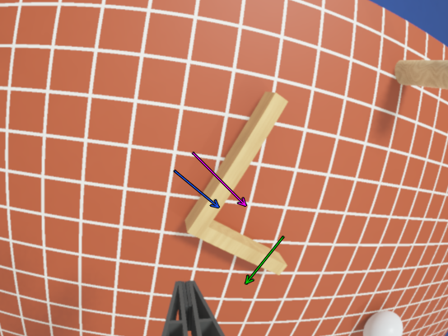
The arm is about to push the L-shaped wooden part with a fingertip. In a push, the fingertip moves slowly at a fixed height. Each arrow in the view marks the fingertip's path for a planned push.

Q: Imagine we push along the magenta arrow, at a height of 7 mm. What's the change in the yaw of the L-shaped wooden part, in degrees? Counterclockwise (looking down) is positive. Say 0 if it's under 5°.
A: 0
